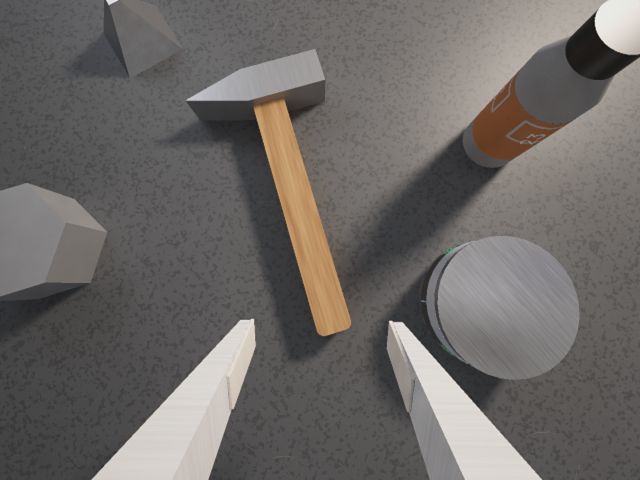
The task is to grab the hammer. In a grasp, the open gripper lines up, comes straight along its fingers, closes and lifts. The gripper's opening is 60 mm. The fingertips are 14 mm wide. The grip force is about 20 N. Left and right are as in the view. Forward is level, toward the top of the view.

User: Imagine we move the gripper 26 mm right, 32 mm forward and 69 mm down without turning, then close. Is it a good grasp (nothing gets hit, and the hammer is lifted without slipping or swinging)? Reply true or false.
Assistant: false
